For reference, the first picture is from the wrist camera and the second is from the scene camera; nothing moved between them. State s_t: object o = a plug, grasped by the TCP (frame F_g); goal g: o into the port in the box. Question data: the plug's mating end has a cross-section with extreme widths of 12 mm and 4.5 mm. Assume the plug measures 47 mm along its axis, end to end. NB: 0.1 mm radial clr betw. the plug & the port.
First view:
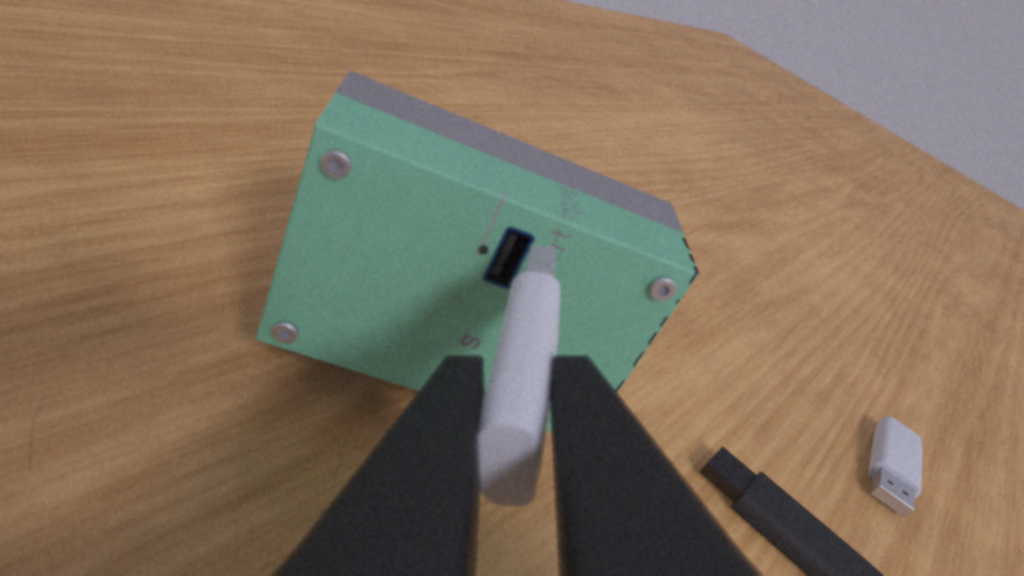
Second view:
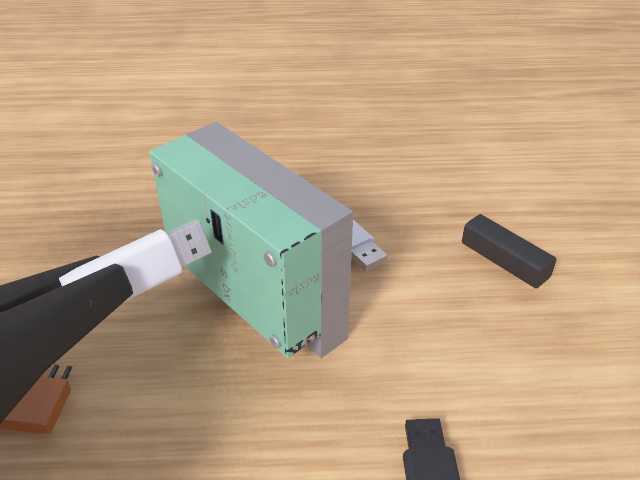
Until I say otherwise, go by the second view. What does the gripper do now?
Swing the plug's tail end 2.5 degrees toward the bottom of the picture and 6.7 degrees toward the viewer, pivoting on its tip. Twist it 23.4 degrees clockwise, as seen from its tail end. Move the plug 6.7 mm away from the viewer. Then guide it straight in.
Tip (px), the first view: (542, 273)
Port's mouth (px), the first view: (508, 258)
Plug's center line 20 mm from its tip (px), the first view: (530, 339)
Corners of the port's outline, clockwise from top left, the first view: (509, 228), (532, 237), (507, 286), (485, 278)
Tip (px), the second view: (203, 235)
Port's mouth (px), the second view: (217, 227)
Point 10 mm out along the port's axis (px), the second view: (193, 239)
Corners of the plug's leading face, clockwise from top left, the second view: (195, 218), (200, 221), (212, 252), (207, 249)
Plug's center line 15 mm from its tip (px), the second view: (163, 254)
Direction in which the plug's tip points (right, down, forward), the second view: [0.80, -0.42, 0.42]
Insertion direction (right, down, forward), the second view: [0.73, -0.45, 0.51]
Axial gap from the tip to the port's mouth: 8.7 mm
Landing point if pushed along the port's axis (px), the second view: (224, 224)
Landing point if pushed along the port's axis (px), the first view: (541, 249)
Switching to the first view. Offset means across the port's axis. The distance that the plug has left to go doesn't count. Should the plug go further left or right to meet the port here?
left
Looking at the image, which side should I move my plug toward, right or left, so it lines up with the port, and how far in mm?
Left, 6.4 mm
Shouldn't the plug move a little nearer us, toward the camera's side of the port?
No
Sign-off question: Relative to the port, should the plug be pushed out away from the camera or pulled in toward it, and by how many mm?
Out away from the camera, 1.8 mm
